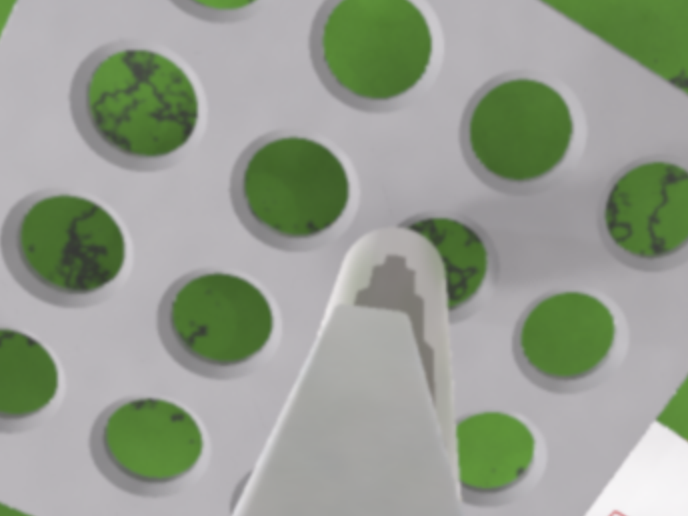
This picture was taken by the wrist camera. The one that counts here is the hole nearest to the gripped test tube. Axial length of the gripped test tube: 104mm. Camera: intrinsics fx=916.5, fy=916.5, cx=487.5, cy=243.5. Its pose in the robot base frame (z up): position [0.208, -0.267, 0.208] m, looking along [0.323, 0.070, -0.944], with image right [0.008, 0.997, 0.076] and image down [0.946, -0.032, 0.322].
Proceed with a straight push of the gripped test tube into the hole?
Not yet. Swing the gripped test tube's tail end 5.1 degrees away from the camera, pivoting on its tip. Move the gripped test tube 8.1 mm right and 1.6 mm away from the camera. Then guide it straight in.
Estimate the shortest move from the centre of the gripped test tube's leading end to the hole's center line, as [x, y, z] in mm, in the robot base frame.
[1.8, 8.1, 0.0]
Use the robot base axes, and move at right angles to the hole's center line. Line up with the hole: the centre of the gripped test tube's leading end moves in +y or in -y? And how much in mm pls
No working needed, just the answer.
+y, 8.1 mm
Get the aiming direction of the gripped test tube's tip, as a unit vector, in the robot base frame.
[0.09, 0.01, -1.00]
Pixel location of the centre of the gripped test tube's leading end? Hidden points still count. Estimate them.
(393,276)
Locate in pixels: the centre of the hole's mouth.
(438,269)
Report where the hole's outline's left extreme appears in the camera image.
(387,270)
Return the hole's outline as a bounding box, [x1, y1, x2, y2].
[387, 221, 488, 316]
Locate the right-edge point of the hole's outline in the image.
(489,269)
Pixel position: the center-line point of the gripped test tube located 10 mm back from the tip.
(391,292)
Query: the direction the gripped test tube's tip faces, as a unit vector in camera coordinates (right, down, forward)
[-0.06, -0.24, 0.97]
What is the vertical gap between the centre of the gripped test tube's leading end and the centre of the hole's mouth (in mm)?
7.3 mm
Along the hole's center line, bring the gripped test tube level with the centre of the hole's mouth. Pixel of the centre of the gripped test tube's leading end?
(394,262)
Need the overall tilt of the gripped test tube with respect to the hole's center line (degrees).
5.1 degrees
